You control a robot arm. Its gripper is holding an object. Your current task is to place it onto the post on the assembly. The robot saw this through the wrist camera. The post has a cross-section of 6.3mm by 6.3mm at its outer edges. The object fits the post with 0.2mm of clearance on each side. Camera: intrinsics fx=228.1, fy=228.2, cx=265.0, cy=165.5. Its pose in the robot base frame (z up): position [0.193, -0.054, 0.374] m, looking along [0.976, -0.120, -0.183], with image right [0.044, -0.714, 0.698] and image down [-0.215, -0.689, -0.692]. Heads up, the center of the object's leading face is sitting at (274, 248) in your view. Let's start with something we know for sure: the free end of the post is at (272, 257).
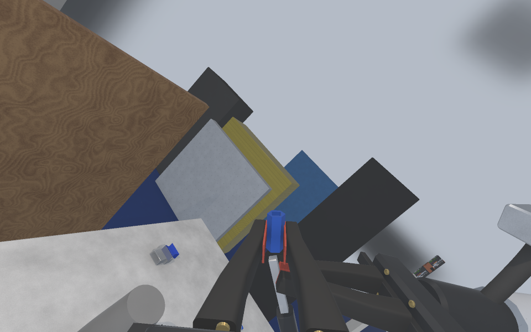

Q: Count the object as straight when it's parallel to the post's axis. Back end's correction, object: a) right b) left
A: b

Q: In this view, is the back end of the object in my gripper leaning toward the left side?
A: No

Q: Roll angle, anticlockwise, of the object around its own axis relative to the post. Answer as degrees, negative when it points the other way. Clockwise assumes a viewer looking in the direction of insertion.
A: +4

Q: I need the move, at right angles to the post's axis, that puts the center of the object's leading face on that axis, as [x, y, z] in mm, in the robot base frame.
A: [-1.8, 1.6, -2.4]

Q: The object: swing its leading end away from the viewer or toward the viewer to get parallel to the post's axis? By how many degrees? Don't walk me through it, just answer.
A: Toward, 2 deg

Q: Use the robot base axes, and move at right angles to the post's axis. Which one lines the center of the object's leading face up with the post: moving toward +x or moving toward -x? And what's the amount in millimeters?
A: -x, 1.8 mm
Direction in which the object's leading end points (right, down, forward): [-0.04, 0.98, 0.22]
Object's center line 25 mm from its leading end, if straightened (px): (268, 219)
